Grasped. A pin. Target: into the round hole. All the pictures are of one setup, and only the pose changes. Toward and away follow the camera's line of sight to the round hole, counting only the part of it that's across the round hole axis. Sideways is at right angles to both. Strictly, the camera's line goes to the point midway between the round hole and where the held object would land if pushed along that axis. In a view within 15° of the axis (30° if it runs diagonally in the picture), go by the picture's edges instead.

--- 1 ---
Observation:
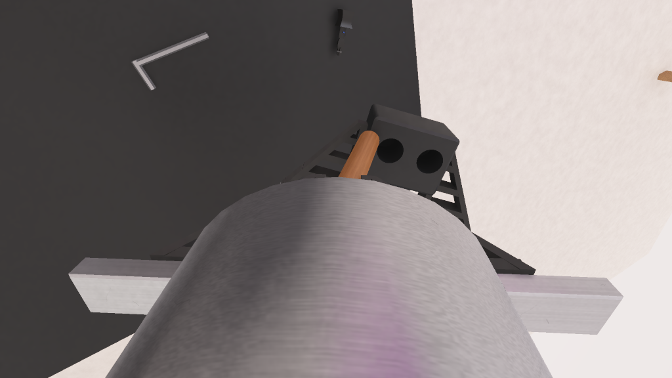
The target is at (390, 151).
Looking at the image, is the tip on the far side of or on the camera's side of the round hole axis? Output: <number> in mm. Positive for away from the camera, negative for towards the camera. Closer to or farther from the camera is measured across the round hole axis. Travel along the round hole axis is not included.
-8.3
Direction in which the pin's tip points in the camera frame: [0.27, -0.54, 0.80]

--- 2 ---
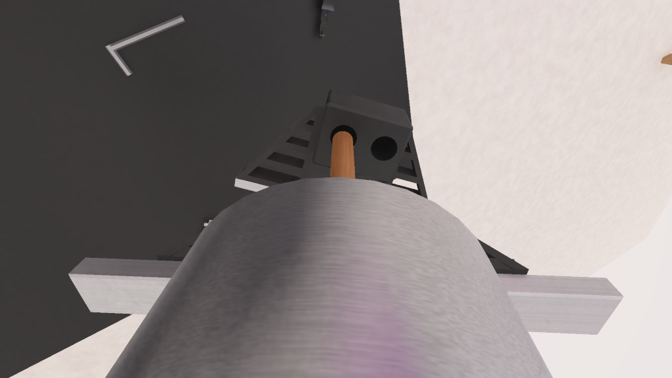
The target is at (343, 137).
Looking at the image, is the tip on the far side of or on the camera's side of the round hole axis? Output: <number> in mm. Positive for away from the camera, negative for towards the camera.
+1.3
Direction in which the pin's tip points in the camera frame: [0.02, -0.53, 0.84]

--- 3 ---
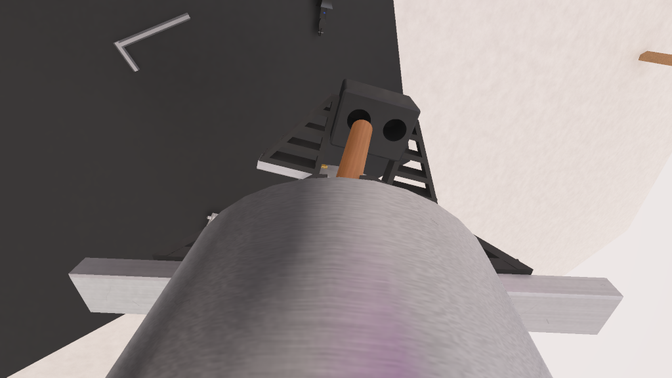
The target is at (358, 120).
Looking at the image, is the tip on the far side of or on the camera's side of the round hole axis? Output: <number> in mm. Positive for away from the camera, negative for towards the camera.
-4.0
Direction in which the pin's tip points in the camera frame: [0.20, -0.66, 0.73]

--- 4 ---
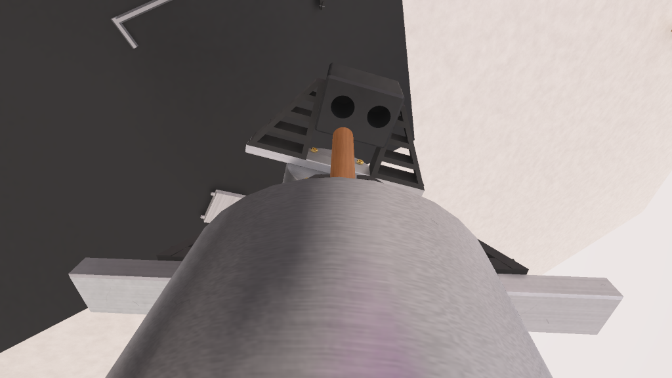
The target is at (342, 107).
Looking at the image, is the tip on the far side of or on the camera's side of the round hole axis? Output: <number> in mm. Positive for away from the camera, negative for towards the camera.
+4.2
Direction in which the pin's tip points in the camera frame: [0.02, -0.58, 0.81]

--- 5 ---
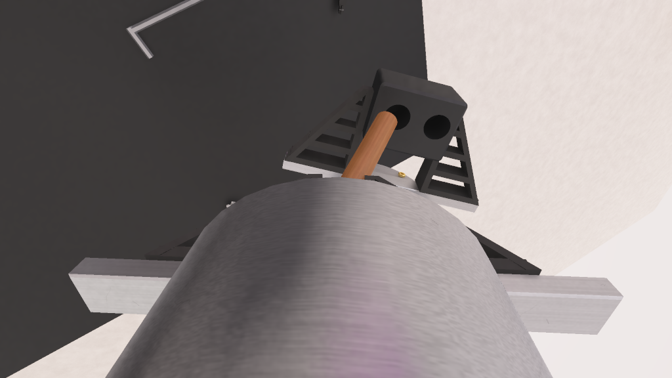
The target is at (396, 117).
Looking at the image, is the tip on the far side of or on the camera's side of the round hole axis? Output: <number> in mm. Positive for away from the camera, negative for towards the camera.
-5.3
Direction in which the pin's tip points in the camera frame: [0.42, -0.72, 0.55]

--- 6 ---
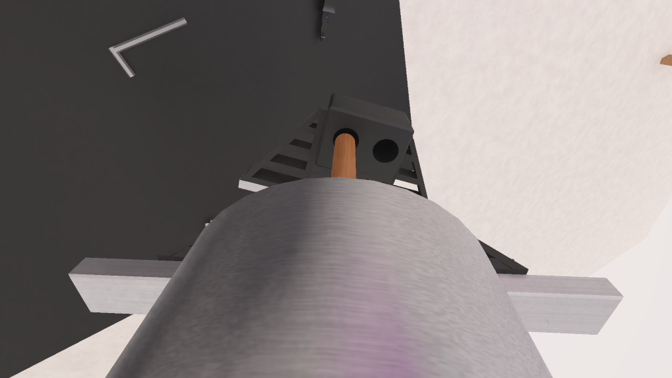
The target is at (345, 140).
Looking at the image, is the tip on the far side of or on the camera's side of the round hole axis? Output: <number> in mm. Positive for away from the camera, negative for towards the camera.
+0.2
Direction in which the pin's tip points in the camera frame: [0.04, -0.51, 0.86]

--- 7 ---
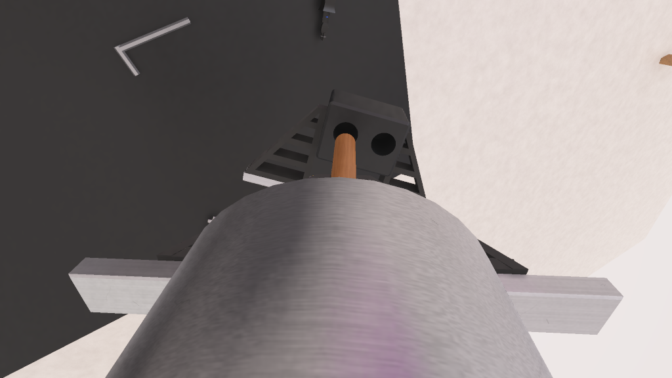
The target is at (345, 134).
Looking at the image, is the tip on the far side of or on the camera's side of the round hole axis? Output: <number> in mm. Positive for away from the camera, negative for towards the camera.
0.0
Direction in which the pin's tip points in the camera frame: [0.04, -0.51, 0.86]

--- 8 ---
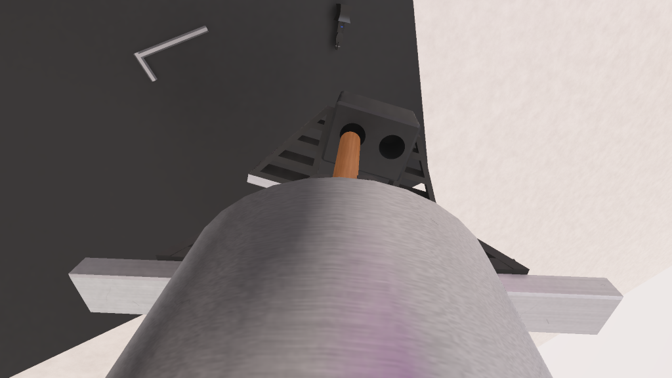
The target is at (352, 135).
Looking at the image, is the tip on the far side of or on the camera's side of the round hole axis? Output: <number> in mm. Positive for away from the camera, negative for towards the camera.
+0.8
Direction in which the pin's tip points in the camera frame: [0.09, -0.53, 0.84]
